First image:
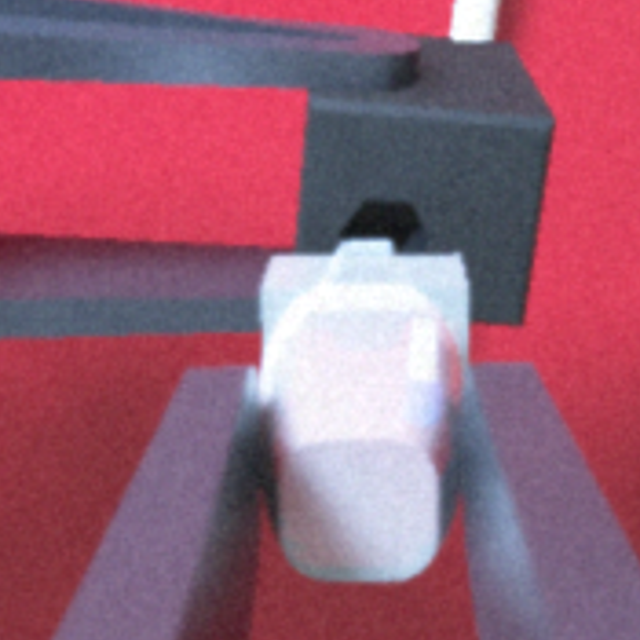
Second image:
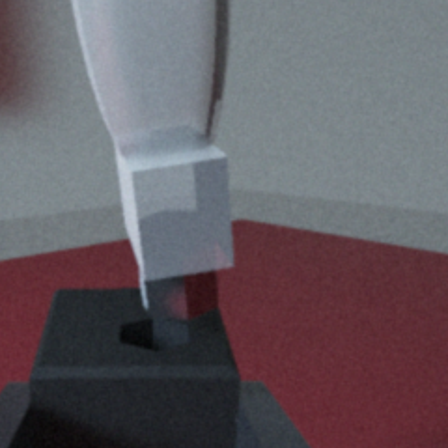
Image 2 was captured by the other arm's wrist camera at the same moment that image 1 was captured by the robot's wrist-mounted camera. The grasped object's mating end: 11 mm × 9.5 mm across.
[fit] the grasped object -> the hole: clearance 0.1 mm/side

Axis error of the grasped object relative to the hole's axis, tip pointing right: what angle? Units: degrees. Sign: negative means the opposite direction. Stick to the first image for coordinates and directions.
+1
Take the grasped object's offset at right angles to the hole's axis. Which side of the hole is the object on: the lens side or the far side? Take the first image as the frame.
the far side
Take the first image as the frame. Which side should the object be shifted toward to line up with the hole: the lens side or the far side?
the lens side
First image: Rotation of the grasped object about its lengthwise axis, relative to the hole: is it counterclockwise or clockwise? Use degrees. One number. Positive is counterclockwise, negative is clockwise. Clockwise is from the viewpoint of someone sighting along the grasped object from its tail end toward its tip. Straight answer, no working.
+6
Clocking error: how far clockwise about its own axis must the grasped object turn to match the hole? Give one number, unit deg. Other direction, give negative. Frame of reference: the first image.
+6
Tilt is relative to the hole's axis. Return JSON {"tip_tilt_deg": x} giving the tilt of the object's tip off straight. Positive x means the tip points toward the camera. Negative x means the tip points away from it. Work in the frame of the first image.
{"tip_tilt_deg": -7}
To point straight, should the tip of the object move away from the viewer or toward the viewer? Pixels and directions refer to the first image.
toward
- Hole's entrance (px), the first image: (384, 238)
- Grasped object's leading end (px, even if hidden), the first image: (367, 280)
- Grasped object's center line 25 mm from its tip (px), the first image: (364, 348)
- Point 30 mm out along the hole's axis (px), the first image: (393, 346)
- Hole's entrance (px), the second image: (154, 333)
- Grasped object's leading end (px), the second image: (180, 304)
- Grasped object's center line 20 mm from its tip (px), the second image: (165, 157)
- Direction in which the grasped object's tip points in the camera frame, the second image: [0.13, 0.89, 0.44]
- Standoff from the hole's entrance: 5.2 mm
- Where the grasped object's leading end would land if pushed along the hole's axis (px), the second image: (179, 339)
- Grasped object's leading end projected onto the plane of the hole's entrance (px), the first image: (366, 263)
